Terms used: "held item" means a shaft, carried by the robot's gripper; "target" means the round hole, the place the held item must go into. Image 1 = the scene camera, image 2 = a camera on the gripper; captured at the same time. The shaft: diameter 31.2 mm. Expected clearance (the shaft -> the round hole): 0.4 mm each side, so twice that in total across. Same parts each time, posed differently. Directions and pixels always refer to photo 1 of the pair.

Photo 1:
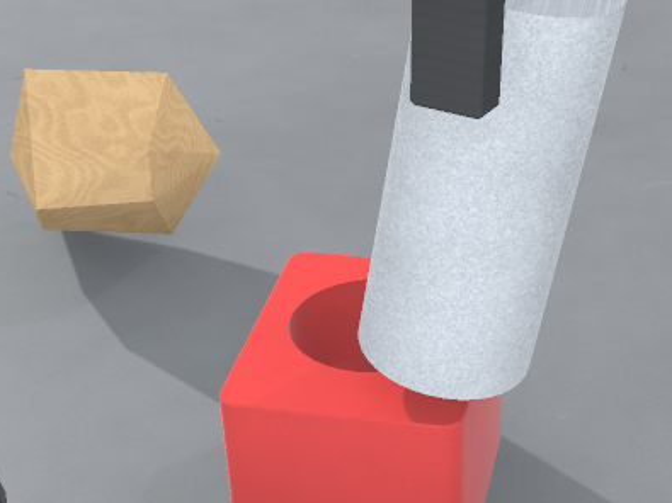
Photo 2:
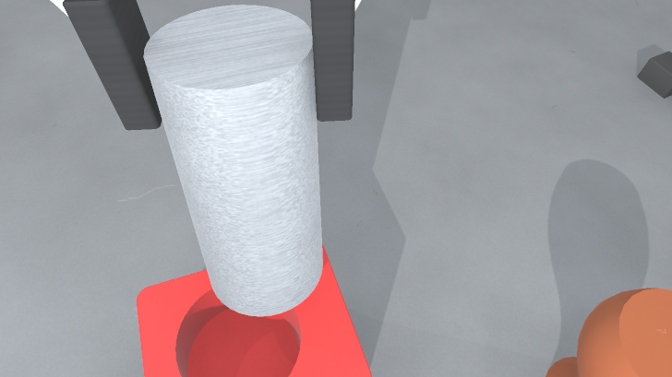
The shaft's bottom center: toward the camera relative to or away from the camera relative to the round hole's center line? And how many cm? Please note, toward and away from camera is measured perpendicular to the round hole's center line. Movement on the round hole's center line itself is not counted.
1.46 cm toward
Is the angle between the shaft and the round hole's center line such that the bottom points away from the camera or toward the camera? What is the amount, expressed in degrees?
1.7° away
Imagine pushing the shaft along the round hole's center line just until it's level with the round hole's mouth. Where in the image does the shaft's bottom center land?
(444, 366)

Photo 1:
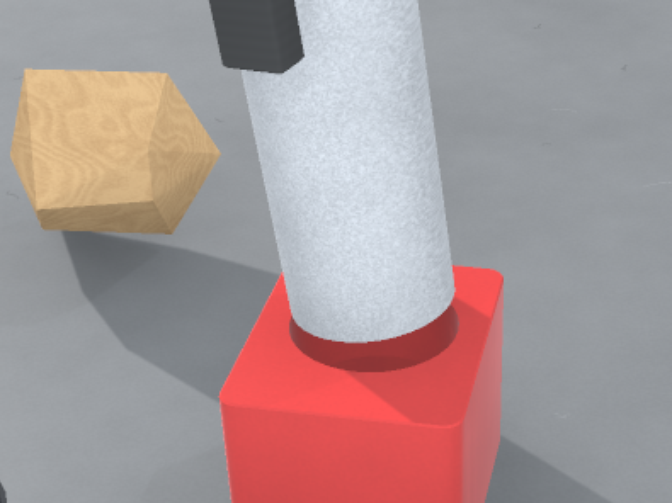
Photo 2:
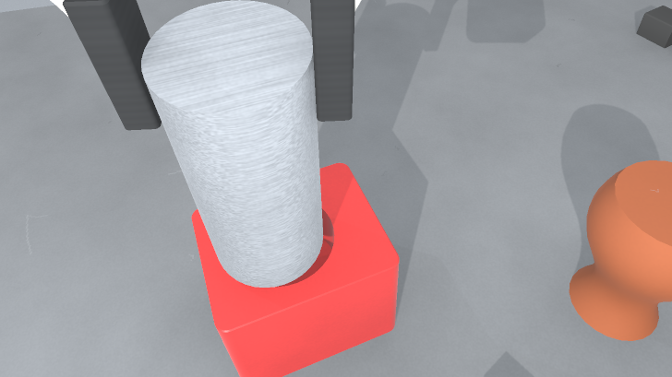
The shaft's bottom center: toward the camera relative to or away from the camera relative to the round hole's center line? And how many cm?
0.33 cm away
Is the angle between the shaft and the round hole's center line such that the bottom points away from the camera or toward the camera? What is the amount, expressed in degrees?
1.2° toward
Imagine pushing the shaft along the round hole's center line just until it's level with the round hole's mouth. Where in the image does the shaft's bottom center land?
(373, 314)

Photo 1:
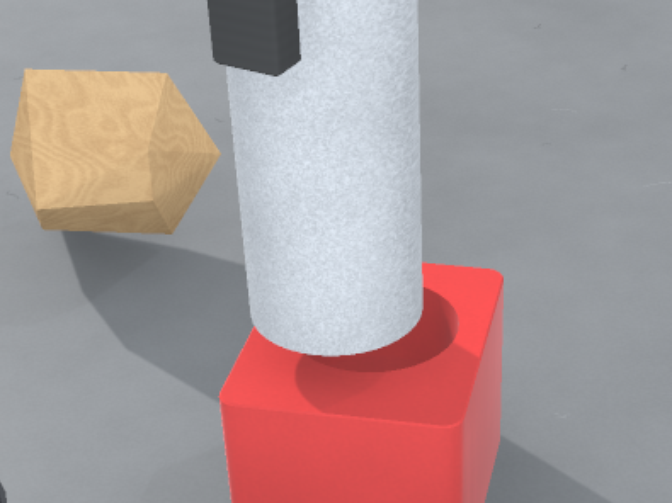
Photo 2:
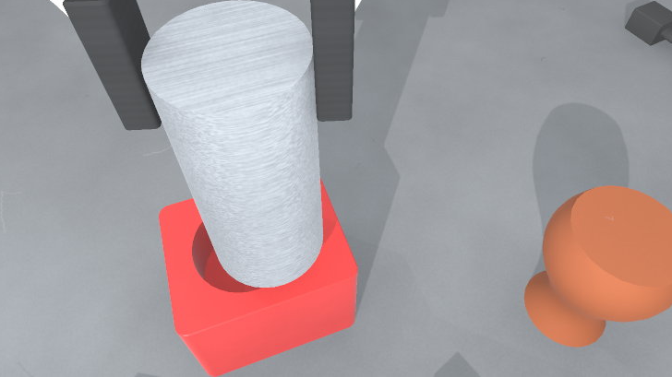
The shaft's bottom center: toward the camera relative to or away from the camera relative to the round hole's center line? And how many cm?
0.59 cm toward
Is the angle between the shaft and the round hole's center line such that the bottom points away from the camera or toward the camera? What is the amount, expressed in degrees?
0.2° away
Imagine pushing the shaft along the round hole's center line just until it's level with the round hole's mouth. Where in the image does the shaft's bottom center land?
(338, 342)

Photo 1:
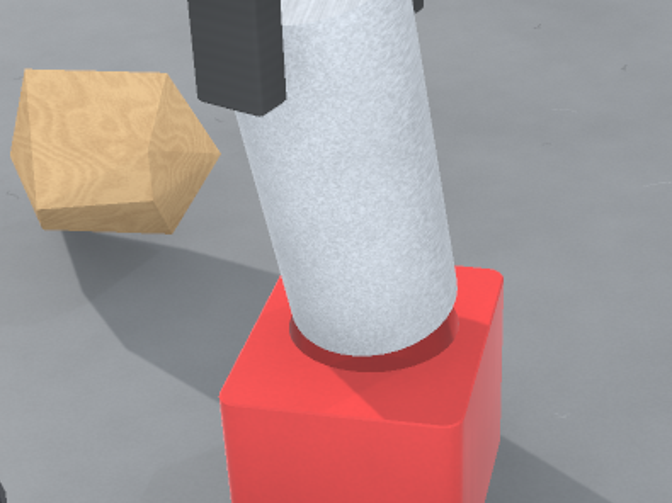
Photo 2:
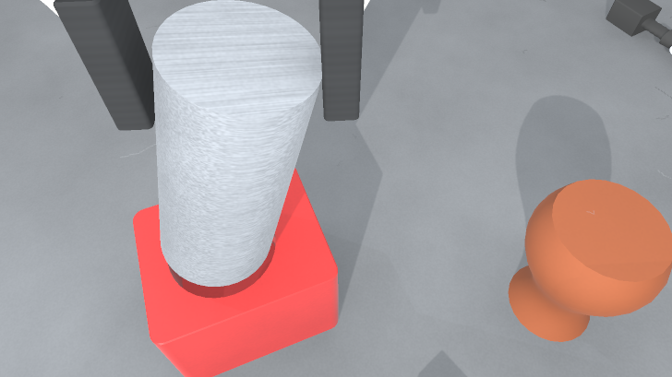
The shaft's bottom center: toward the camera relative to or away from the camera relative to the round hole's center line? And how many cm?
0.00 cm
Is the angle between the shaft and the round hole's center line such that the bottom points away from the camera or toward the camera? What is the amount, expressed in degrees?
12.1° away
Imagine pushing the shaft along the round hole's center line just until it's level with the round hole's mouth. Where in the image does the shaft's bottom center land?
(375, 323)
